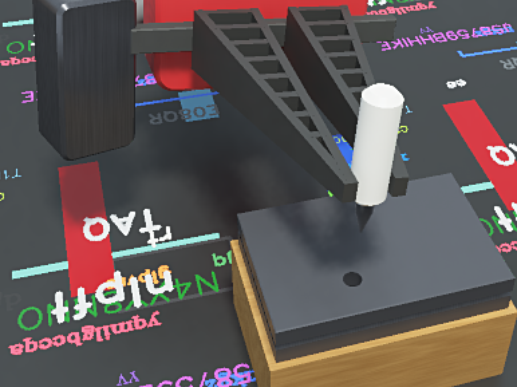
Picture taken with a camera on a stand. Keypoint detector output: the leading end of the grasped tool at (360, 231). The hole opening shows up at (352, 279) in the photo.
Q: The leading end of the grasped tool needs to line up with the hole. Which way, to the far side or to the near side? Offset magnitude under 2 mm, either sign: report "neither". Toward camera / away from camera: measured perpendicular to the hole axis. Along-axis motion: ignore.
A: far side
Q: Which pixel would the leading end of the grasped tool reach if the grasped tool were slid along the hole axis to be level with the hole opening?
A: (356, 286)
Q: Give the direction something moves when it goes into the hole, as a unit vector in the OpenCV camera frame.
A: [-0.03, 0.77, 0.64]
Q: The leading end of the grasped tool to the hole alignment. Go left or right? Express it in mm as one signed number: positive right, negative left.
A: -1.5
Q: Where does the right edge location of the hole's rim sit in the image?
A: (362, 280)
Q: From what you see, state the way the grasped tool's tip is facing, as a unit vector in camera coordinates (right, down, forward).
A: [-0.11, 0.83, 0.54]
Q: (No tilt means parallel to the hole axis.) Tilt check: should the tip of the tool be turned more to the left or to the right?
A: right
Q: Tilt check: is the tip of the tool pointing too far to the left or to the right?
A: left
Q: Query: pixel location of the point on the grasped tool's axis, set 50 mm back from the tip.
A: (383, 93)
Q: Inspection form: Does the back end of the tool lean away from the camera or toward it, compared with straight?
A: The back end leans 7° away from the camera.
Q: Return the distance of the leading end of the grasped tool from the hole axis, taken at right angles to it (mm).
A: 3.3 mm
